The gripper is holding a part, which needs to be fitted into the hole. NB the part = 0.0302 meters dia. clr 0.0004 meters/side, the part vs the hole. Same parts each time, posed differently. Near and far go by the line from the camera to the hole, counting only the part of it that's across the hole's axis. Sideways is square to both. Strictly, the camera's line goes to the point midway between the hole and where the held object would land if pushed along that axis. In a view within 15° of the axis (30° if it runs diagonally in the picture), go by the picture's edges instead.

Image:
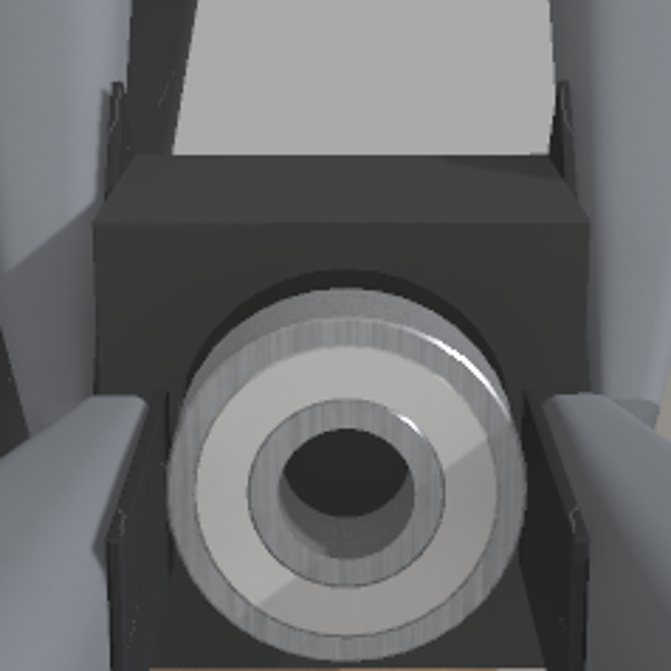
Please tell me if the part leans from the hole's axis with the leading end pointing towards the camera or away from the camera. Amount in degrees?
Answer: 0 deg
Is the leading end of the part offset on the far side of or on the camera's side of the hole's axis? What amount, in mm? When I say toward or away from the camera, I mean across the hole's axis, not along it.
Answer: 0.0 mm
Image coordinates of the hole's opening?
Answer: (345, 436)
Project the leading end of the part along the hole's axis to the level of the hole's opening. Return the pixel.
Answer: (345, 436)

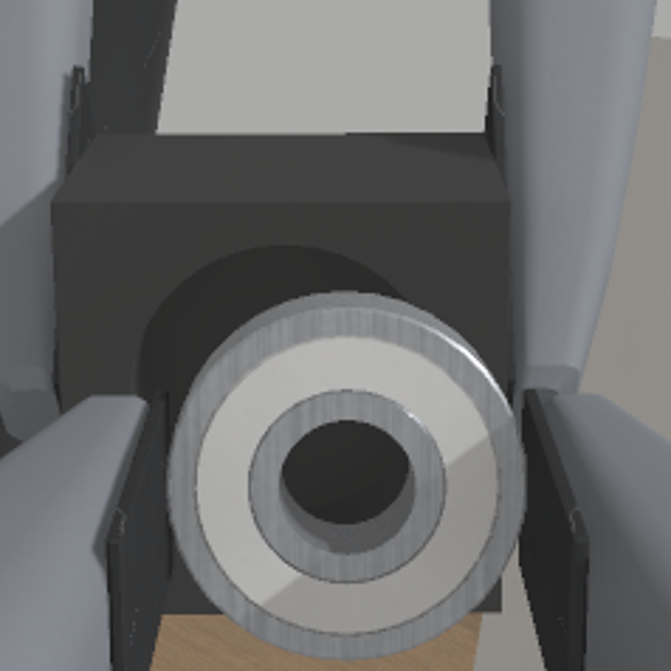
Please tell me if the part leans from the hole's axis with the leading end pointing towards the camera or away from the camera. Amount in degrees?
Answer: away, 7 deg
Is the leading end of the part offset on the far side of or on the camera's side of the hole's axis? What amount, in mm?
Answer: camera's side, 1.0 mm
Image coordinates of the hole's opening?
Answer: (286, 399)
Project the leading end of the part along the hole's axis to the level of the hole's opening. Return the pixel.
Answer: (344, 391)

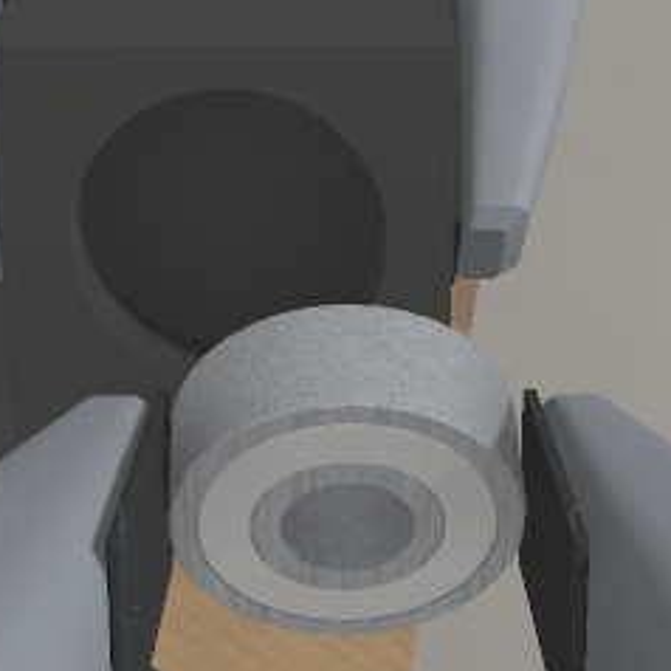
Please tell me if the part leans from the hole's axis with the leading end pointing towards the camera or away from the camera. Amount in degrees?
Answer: towards, 21 deg
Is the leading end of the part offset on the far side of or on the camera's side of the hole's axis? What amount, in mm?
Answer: far side, 6.4 mm
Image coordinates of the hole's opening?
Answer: (229, 243)
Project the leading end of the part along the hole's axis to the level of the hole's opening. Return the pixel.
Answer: (343, 311)

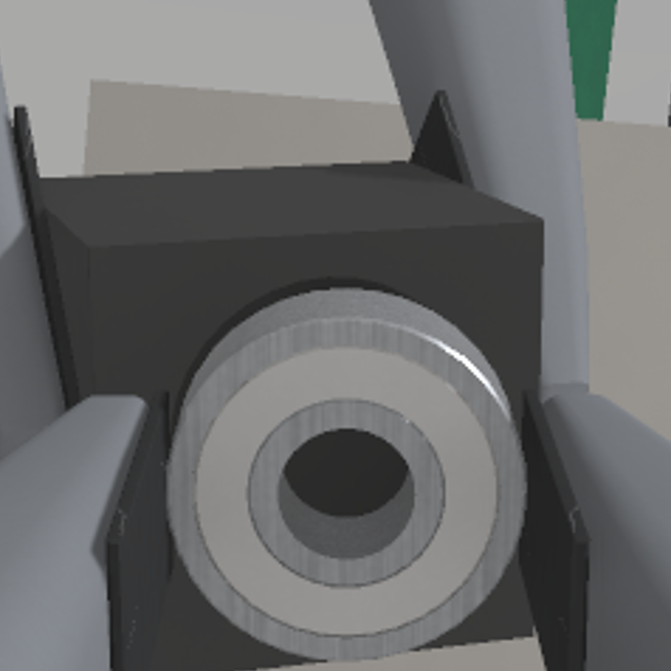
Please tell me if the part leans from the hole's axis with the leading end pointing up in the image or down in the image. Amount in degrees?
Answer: 0 deg
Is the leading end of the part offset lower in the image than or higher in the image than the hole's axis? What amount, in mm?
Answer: higher, 2.3 mm
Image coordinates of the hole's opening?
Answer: (328, 437)
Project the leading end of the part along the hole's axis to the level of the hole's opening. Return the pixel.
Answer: (301, 416)

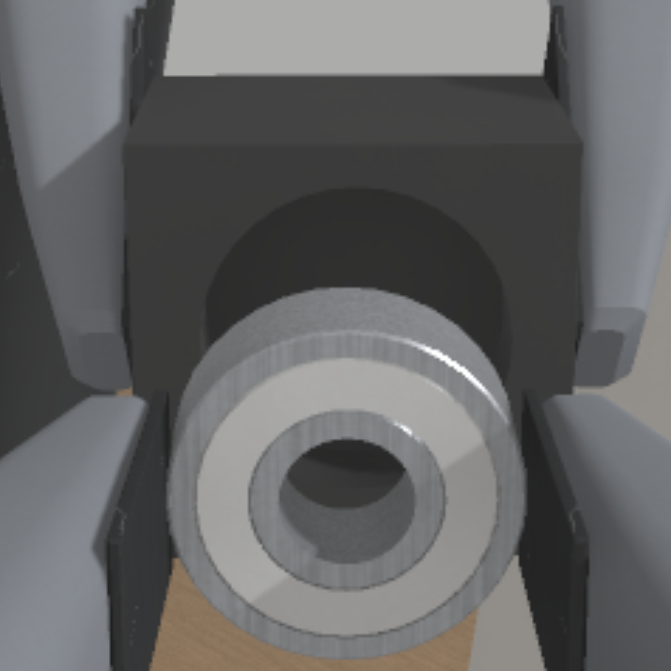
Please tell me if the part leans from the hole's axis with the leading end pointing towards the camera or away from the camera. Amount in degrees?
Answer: towards, 3 deg
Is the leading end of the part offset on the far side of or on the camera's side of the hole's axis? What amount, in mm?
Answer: far side, 2.6 mm
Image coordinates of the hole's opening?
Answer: (356, 341)
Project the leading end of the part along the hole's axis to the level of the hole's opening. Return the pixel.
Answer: (342, 368)

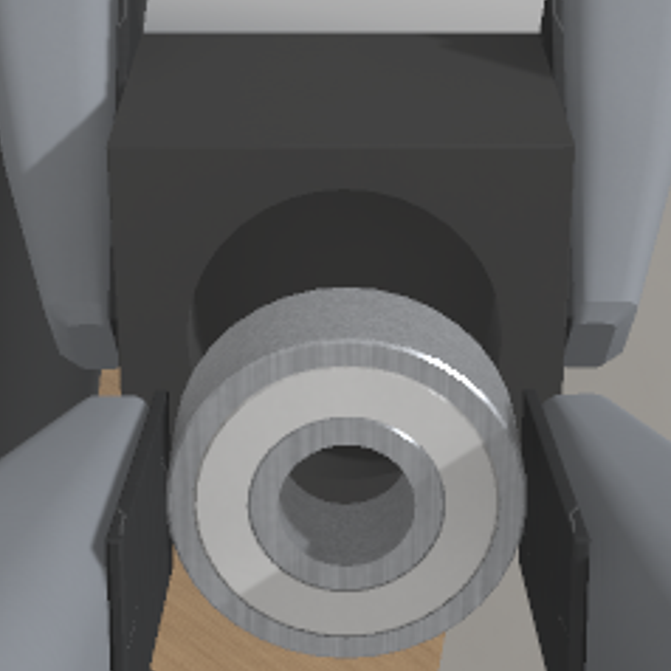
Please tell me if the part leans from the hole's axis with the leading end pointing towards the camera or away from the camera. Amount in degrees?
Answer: 0 deg
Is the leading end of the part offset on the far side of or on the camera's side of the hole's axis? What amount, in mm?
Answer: 0.0 mm
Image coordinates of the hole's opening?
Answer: (344, 339)
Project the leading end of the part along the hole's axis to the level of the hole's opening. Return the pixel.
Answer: (344, 339)

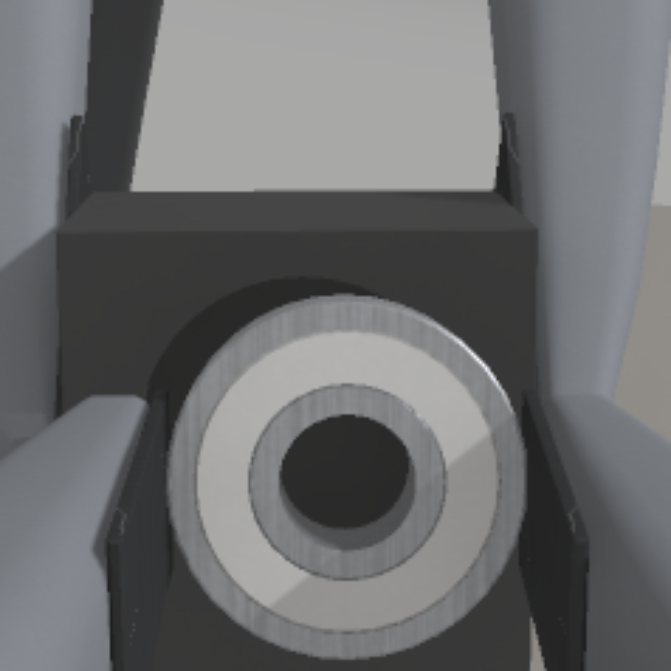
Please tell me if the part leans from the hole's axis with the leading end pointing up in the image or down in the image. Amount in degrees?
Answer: down, 5 deg
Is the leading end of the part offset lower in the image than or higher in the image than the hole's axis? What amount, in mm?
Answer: higher, 0.2 mm
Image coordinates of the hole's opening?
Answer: (303, 441)
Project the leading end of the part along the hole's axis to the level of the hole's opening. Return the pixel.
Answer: (340, 439)

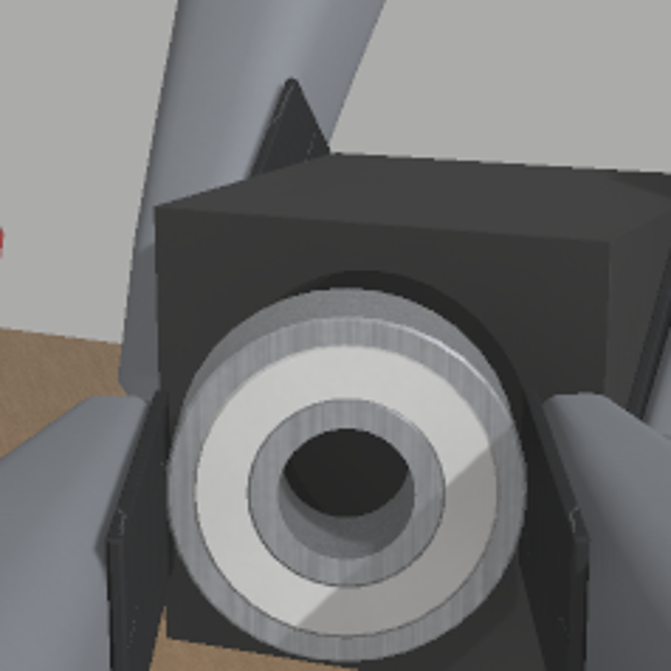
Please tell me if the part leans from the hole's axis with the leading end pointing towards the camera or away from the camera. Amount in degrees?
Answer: away, 20 deg
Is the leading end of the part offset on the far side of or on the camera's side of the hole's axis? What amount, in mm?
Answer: 0.0 mm
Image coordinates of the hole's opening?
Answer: (374, 438)
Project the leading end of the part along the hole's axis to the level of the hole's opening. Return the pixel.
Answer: (374, 438)
